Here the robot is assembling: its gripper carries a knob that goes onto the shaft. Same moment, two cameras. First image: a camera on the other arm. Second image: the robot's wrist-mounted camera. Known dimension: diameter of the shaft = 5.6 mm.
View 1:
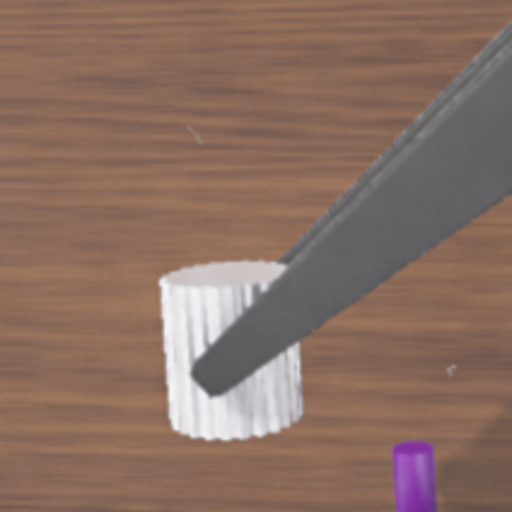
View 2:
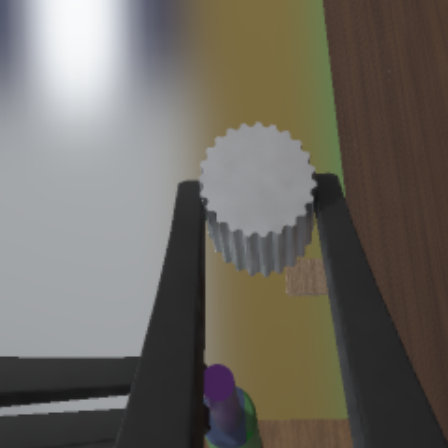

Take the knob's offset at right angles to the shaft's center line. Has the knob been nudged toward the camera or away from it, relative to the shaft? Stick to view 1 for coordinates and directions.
Away from it

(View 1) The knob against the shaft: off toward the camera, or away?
away

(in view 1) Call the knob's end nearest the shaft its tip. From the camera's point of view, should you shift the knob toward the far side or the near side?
The near side

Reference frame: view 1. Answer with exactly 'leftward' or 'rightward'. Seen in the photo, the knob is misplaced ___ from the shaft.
leftward

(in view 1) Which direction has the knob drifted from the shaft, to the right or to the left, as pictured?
It has drifted to the left.
